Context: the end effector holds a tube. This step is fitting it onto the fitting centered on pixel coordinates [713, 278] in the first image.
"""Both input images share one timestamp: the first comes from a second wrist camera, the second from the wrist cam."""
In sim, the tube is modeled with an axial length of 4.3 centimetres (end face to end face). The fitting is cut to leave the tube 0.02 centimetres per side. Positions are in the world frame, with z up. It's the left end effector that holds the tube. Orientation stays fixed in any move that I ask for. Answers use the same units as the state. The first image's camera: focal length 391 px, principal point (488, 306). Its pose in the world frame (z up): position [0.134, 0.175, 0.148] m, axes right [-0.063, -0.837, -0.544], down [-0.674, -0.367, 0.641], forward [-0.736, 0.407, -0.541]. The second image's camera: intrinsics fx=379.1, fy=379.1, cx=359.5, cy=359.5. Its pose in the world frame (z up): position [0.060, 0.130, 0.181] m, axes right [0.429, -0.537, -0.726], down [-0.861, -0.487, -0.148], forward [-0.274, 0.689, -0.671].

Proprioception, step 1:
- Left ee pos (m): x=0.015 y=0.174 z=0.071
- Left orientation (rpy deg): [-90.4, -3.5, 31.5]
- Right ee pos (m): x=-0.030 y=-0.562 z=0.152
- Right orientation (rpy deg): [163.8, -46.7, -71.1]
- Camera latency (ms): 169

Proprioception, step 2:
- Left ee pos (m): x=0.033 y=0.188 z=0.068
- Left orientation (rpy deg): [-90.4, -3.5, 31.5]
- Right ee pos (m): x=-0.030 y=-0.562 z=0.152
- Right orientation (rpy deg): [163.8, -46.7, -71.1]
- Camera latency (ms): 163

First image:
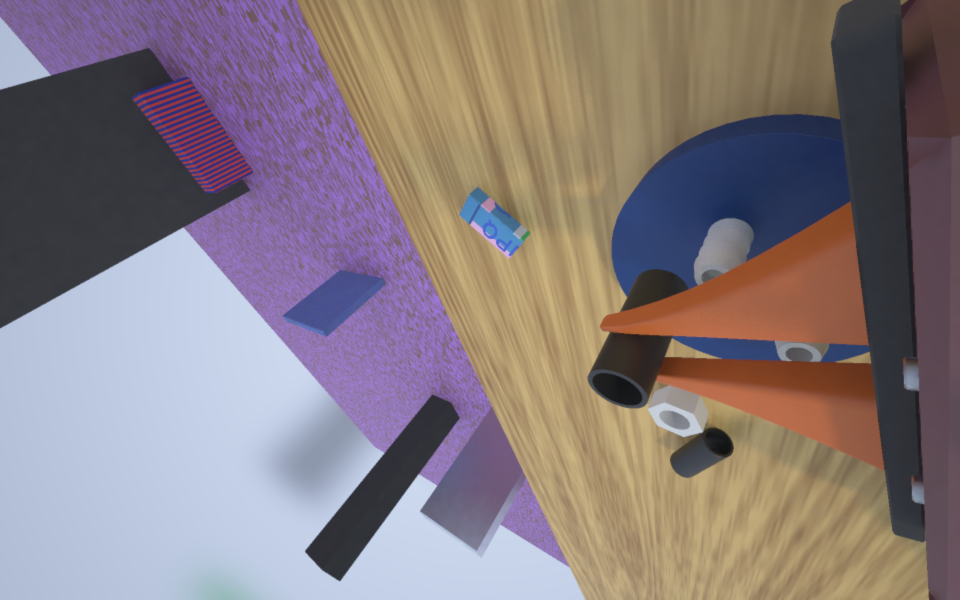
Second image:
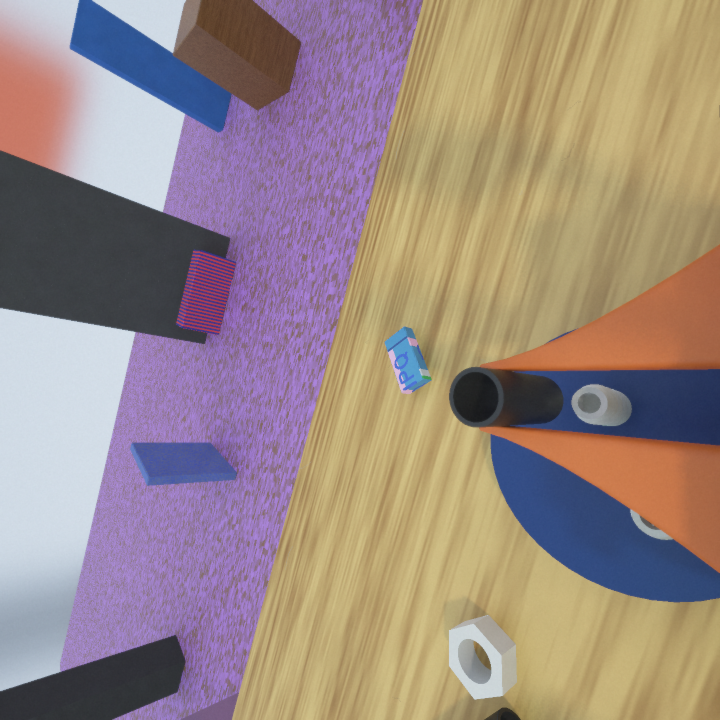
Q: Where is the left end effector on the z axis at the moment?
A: 0.068 m
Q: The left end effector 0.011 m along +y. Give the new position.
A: x=0.033 y=0.199 z=0.068
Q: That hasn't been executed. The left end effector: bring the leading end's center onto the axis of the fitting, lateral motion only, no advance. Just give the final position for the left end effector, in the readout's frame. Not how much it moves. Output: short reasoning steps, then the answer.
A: Now at x=0.033 y=0.188 z=0.068
Move by x=0.008 y=-0.013 z=0.000
x: 0.033 + 0.008 = 0.041
y: 0.188 - 0.013 = 0.175
z: 0.068 + 0.000 = 0.068
=> x=0.041 y=0.175 z=0.068
